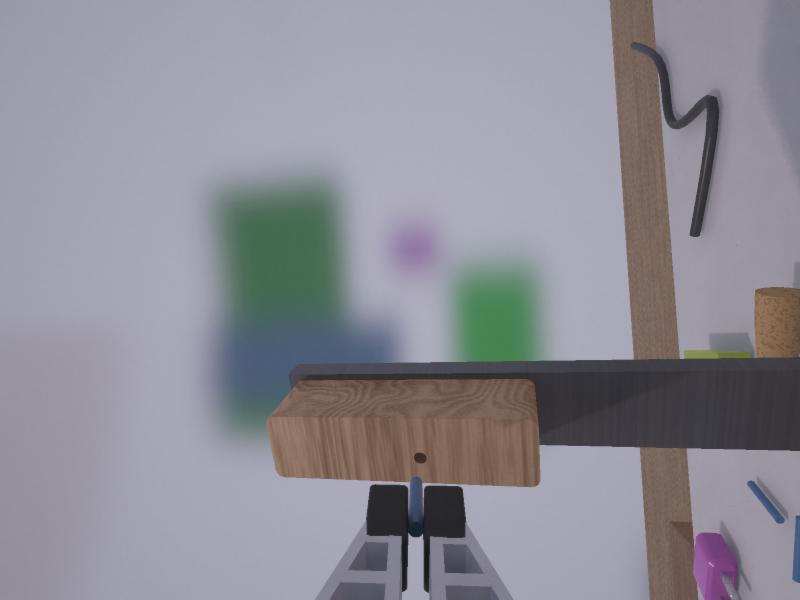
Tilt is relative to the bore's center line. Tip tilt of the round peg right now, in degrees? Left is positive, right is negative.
+5.2°
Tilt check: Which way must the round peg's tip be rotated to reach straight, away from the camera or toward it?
The tip must be rotated 19.1° toward the camera.
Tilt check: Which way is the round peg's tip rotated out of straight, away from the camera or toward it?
The tip is rotated 19.1° away from the camera.
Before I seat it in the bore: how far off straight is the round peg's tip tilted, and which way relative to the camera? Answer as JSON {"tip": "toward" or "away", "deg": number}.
{"tip": "away", "deg": 19.1}
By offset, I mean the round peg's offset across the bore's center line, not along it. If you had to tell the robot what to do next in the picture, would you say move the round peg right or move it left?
I'd say move it left.
